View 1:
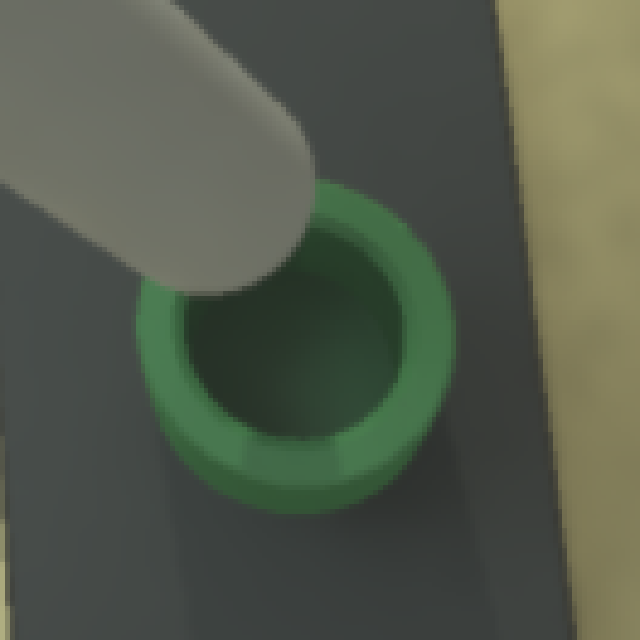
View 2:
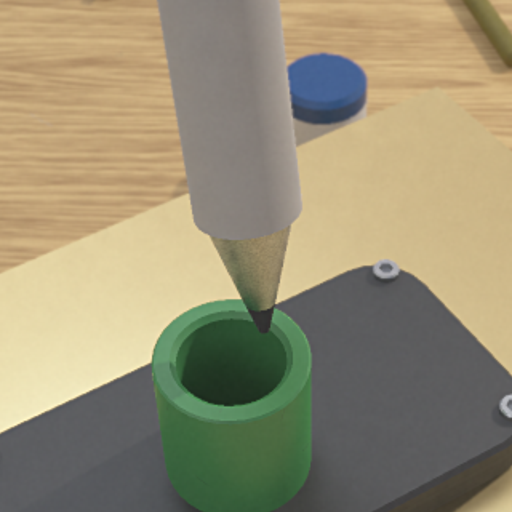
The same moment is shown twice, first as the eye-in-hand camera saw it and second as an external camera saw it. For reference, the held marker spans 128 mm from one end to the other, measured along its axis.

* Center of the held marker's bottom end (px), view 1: [283, 247]
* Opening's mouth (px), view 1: [293, 329]
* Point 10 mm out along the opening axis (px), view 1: [295, 311]
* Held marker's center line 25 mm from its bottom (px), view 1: [198, 180]
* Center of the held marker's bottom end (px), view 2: [264, 330]
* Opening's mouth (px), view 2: [230, 357]
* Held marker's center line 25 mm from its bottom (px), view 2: [246, 200]
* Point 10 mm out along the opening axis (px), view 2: [228, 318]
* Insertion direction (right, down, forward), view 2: [0.08, 0.69, 0.72]
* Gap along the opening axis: 2.5 mm
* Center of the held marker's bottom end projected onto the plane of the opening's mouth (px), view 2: [264, 339]
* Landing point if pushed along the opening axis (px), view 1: [283, 251]
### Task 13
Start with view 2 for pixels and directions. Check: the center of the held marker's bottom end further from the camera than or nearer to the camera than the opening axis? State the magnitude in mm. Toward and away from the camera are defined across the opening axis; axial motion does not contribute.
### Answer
3.4 mm further
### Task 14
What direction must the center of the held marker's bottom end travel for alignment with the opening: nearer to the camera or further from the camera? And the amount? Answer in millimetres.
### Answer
3.4 mm nearer
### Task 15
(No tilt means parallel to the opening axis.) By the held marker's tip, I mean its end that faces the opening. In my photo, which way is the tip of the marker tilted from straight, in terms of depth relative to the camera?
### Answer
Toward the camera
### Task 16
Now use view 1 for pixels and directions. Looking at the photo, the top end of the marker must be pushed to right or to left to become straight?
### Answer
right
